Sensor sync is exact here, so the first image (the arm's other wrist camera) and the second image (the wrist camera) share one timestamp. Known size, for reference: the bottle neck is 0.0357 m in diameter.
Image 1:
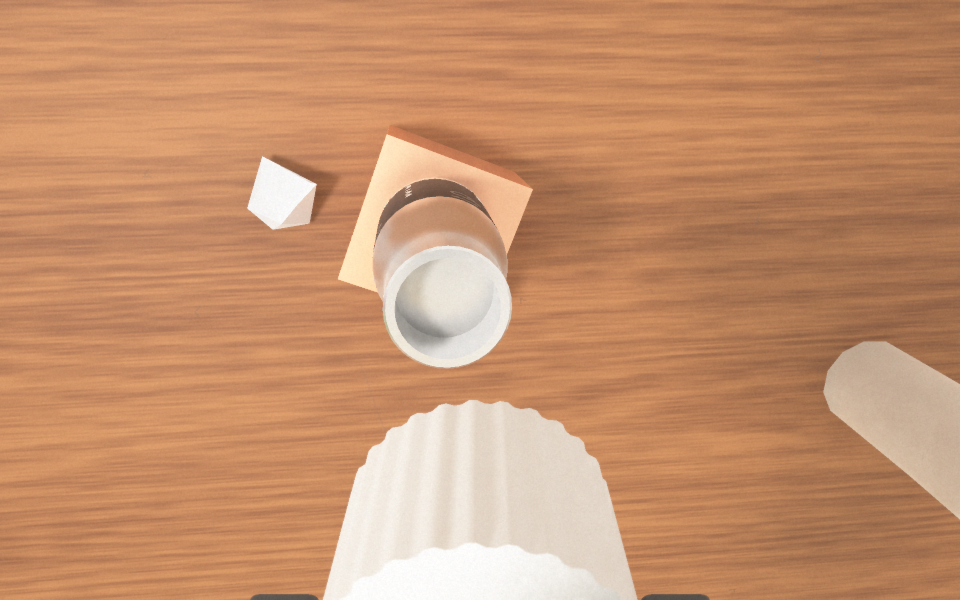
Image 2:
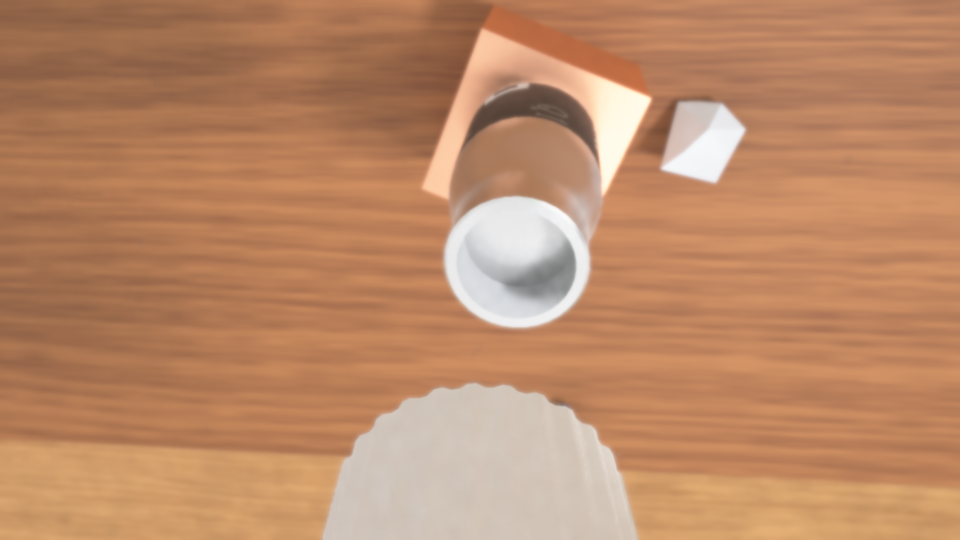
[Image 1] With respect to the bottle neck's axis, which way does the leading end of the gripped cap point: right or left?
Right
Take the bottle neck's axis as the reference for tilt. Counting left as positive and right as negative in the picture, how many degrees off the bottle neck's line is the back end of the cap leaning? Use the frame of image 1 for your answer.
6°
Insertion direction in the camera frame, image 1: [-0.10, -0.30, 0.95]
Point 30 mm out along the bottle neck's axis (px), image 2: (507, 328)
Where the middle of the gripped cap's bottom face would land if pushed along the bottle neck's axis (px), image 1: (448, 326)
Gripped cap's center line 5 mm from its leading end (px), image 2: (480, 533)
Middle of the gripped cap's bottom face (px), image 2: (480, 510)
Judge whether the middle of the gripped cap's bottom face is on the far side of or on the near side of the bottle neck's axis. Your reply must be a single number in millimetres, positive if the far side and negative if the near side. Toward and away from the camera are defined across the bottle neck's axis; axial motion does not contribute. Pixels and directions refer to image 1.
5
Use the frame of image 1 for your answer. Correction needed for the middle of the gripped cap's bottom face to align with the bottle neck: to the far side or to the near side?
Near side
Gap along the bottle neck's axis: 90 mm
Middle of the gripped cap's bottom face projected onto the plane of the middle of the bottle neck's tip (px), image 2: (516, 248)
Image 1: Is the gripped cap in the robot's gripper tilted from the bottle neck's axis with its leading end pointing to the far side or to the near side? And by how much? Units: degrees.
Near side, 4°
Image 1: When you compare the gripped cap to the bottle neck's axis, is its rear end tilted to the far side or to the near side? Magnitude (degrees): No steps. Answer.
Far side, 4°
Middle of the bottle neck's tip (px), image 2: (516, 266)
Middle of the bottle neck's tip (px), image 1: (448, 309)
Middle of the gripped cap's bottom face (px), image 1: (479, 513)
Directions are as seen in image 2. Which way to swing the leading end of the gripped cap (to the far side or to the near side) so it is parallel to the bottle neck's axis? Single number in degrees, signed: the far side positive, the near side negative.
-5
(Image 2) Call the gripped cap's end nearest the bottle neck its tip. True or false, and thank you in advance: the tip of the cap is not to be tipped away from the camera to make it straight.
True
